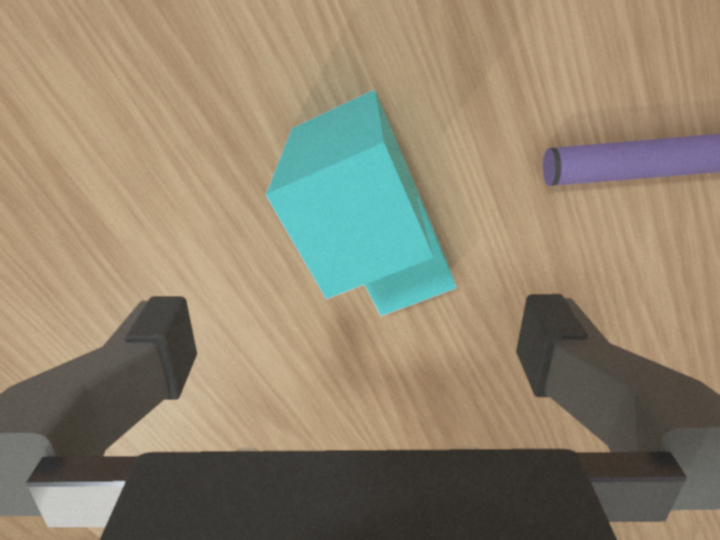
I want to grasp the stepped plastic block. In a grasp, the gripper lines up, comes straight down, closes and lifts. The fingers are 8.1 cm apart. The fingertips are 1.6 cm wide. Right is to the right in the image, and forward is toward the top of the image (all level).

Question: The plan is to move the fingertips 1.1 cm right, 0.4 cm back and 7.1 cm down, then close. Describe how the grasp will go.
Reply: It's held firmly, and lifts cleanly.

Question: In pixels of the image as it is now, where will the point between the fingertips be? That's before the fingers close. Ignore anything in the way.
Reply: (386, 219)

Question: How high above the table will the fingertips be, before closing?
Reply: 4.6 cm

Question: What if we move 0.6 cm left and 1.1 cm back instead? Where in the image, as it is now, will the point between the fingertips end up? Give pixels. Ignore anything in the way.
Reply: (333, 359)
